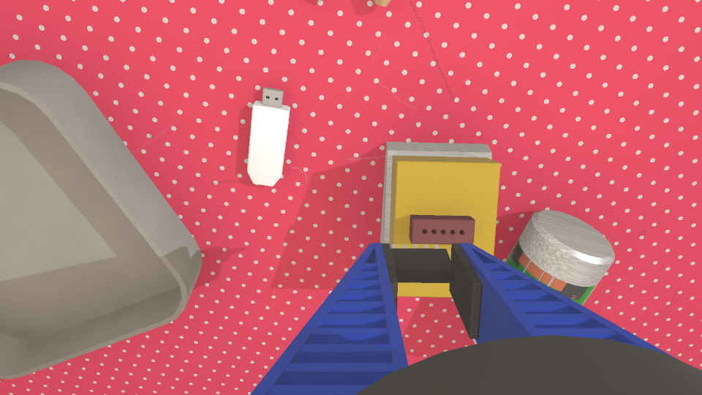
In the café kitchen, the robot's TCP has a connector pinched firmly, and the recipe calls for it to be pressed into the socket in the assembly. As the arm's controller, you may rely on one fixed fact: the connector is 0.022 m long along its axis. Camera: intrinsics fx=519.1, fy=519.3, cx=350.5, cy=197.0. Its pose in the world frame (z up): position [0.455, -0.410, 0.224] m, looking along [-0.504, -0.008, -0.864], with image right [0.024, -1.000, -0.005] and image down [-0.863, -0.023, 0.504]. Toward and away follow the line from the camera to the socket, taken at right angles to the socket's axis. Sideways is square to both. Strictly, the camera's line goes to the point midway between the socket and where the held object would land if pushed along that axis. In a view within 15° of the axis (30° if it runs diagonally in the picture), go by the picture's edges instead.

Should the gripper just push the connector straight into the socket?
Not yet. Swing the connector's rear end 5 degrees to the right and 6 degrees nearer to the camera, pivoting on its leading end. Move the connector 11.1 mm to the right and 7.7 mm further from the camera. Then slide it straight in.
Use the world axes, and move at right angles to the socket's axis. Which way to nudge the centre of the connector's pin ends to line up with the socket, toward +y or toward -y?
-y
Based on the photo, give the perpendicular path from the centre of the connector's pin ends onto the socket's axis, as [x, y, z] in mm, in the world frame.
[-0.5, -13.5, 0.2]
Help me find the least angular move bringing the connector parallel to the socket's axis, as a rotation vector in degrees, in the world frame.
[1, 8, 0]
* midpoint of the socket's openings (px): [443, 232]
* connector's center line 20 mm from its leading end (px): [421, 273]
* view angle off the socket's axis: 17 degrees
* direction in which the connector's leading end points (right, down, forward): [0.02, -0.32, 0.95]
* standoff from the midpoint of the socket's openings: 21.9 mm
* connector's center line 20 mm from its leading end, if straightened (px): [423, 264]
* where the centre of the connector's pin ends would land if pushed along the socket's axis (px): [407, 229]
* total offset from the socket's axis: 13.5 mm
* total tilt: 8 degrees
